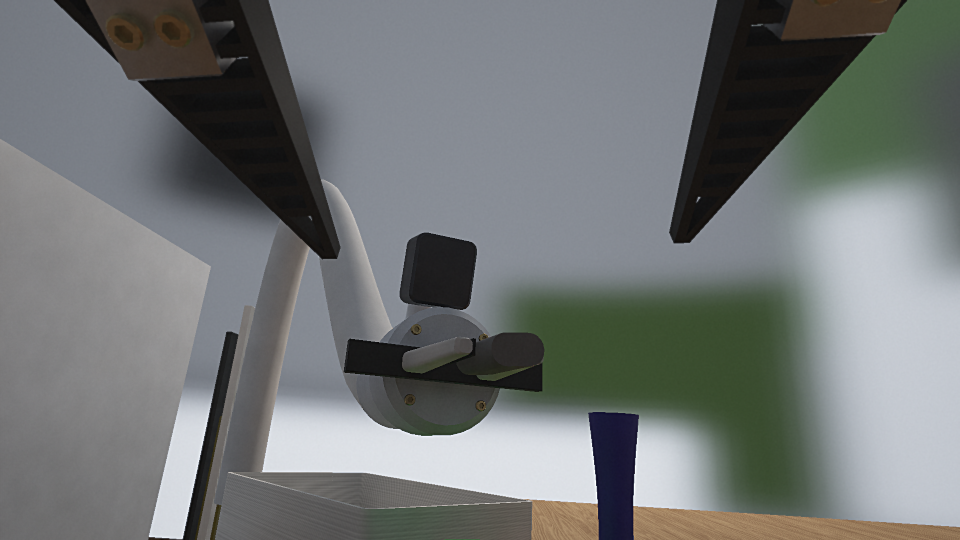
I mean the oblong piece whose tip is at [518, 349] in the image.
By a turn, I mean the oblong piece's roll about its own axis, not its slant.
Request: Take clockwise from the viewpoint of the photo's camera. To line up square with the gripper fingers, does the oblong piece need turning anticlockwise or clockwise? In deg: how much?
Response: clockwise, 6°
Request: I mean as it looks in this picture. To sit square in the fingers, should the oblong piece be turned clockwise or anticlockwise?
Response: clockwise
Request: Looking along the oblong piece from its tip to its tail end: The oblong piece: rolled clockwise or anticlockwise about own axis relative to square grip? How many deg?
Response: anticlockwise, 6°
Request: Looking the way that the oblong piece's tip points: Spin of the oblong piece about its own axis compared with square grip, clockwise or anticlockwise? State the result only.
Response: clockwise
